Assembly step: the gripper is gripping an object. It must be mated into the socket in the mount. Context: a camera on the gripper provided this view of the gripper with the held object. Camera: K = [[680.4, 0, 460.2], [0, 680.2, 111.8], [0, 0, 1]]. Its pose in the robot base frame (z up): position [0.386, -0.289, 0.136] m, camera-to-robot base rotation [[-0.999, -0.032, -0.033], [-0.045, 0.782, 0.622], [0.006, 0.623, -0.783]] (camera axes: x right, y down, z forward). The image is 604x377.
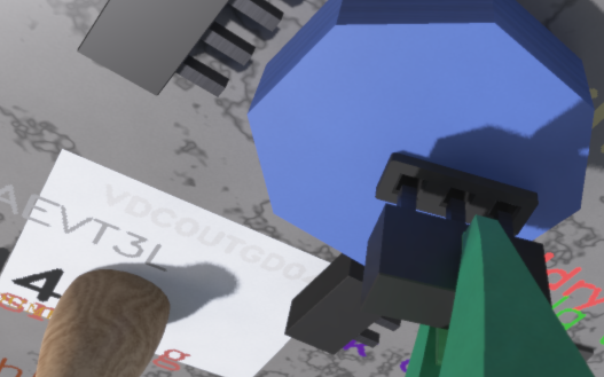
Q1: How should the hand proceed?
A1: It's lined up and straight, so guide it straight in.

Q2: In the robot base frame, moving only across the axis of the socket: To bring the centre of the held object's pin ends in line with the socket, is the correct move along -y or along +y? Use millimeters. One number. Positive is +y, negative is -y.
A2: 0.4

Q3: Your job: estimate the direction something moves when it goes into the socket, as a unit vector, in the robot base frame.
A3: [0.00, 0.00, -1.00]

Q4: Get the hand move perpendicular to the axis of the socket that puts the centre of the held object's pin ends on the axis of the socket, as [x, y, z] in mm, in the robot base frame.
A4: [-0.5, 0.4, 0.0]

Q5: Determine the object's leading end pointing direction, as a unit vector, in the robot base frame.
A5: [0.01, 0.00, -1.00]

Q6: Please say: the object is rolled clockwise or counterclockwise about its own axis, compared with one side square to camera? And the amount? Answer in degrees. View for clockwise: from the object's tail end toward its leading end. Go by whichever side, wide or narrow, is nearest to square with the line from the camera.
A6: 22° clockwise

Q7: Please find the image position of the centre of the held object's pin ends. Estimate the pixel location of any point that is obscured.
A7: (455, 204)

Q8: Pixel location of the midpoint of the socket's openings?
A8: (457, 200)

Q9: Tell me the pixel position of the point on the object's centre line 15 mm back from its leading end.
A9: (456, 254)

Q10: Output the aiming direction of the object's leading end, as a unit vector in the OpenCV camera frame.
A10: [-0.02, -0.63, 0.78]

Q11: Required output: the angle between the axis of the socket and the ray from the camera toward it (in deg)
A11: 46

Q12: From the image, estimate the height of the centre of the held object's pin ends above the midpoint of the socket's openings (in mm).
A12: 1.8

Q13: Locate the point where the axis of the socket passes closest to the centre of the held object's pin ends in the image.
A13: (457, 205)

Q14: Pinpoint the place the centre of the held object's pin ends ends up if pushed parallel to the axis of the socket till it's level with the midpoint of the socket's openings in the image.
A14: (455, 198)

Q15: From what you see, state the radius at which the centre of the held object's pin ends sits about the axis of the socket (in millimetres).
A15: 0.6

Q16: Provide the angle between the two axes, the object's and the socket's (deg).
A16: 1
